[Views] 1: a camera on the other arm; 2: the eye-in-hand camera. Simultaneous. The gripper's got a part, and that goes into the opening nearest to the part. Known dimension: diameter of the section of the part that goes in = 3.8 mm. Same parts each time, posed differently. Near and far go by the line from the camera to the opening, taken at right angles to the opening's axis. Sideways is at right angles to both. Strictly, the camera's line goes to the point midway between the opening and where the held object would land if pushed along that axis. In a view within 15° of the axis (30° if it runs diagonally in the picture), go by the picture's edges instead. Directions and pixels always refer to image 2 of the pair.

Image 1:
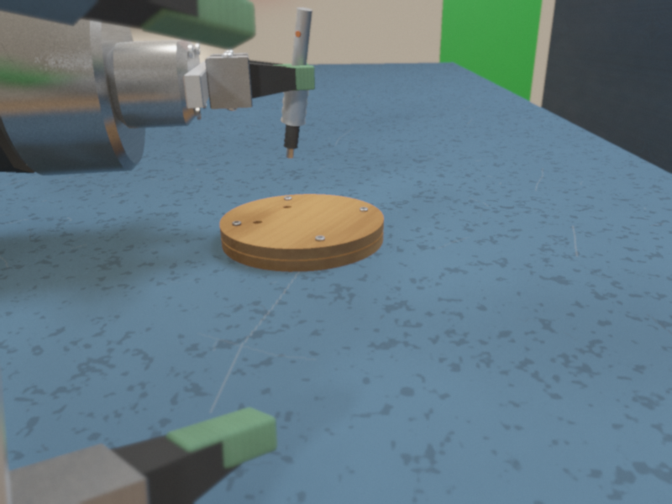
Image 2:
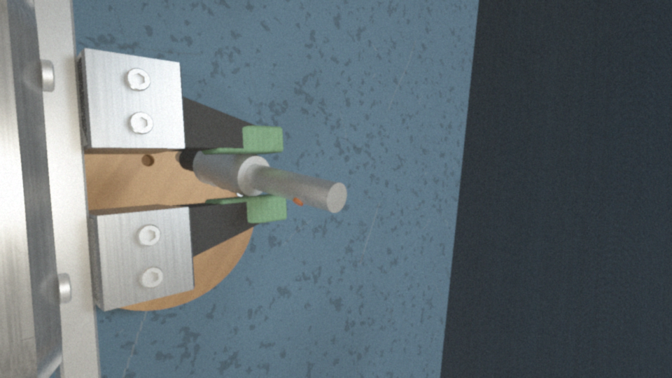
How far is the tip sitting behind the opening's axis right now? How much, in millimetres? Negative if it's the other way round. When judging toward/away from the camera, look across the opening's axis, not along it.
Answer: 2.4
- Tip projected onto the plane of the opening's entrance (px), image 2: (155, 160)

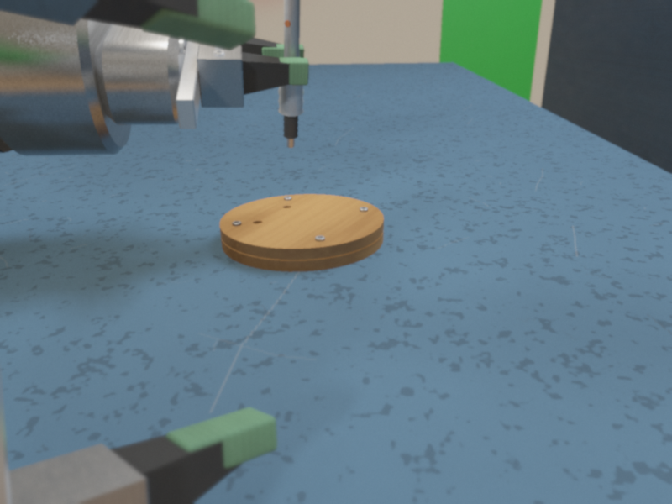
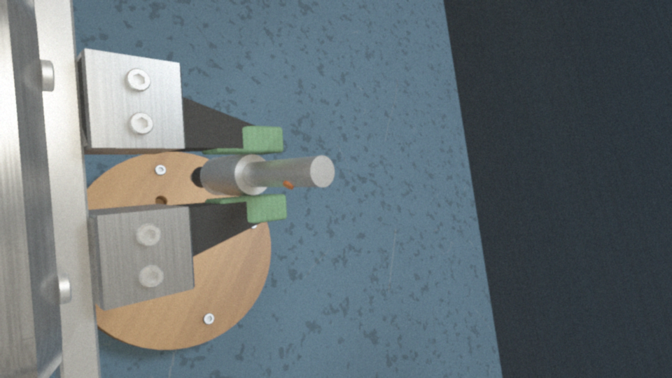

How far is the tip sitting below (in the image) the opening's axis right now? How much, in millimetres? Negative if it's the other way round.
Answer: -0.9
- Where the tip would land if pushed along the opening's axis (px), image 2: (170, 200)

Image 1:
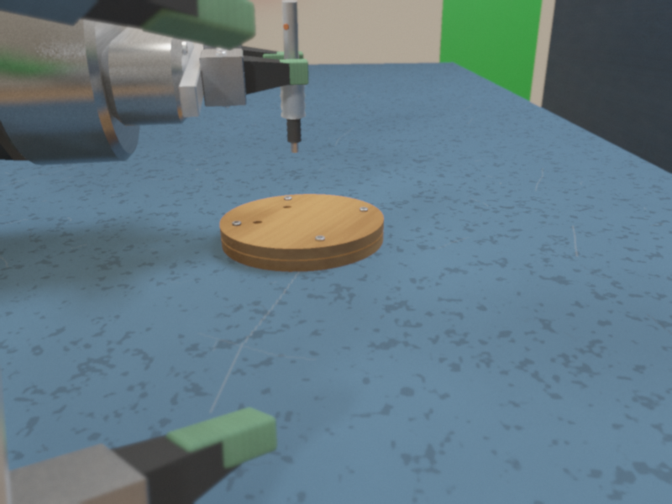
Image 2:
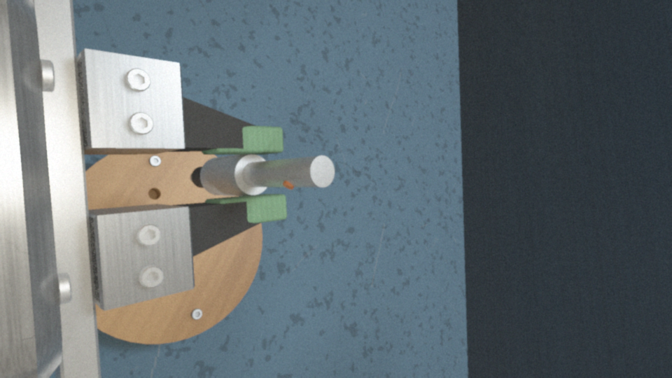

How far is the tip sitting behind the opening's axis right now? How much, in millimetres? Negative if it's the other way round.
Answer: 5.4
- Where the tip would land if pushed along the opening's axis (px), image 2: (168, 189)

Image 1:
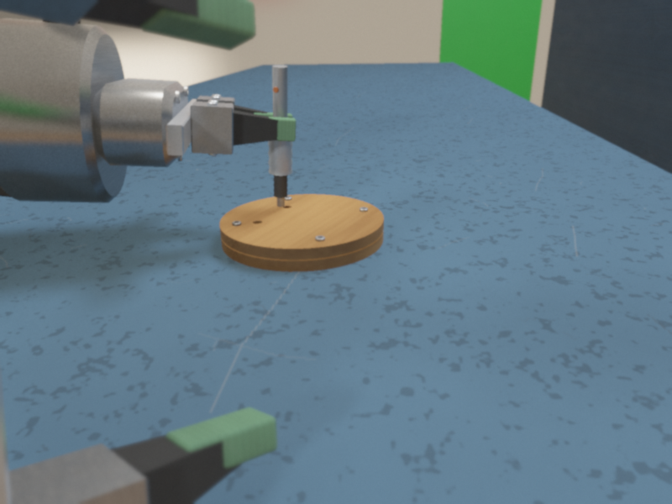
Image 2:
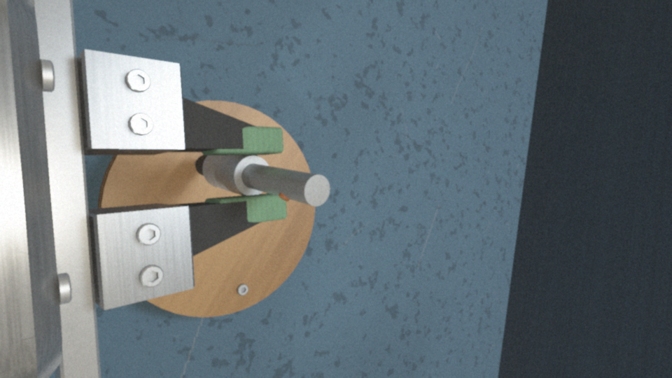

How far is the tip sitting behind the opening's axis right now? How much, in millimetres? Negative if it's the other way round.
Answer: -3.4
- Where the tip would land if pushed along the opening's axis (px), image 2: (198, 164)

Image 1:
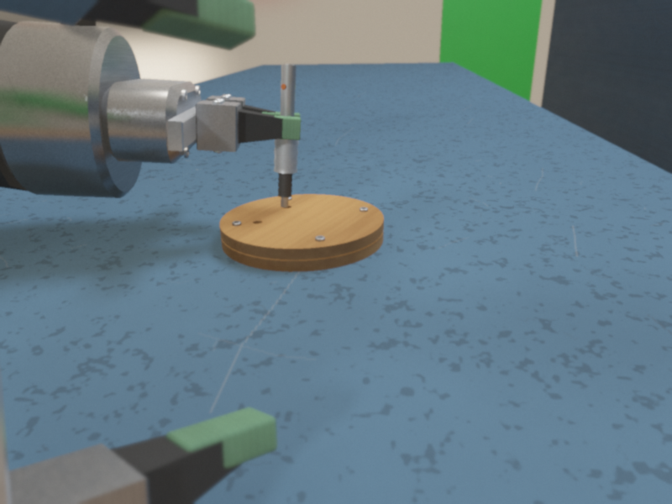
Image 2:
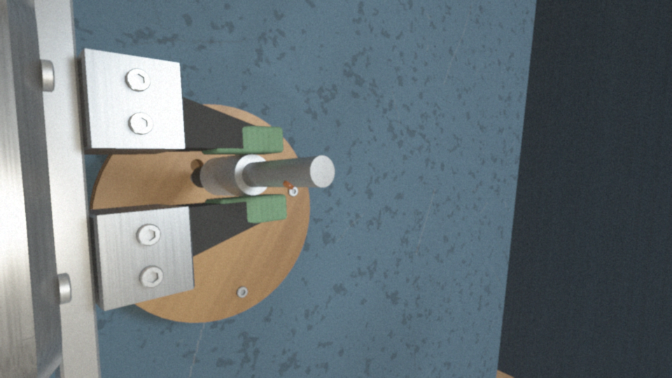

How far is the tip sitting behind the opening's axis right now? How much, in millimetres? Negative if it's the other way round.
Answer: -1.0
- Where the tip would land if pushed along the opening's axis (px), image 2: (194, 177)

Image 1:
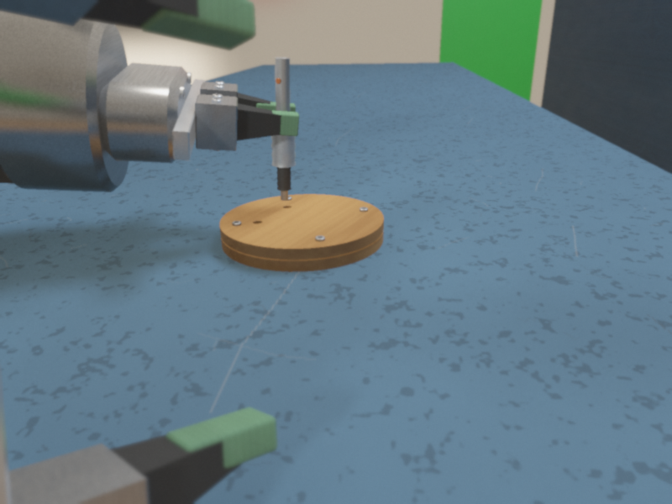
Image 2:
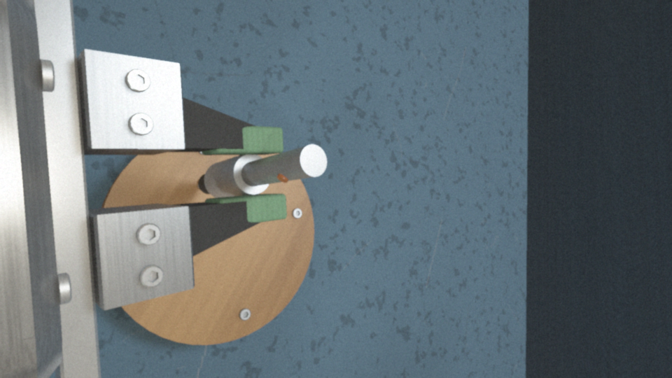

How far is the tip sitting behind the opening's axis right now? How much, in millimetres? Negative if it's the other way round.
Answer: -1.4
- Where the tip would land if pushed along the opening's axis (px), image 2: (199, 186)
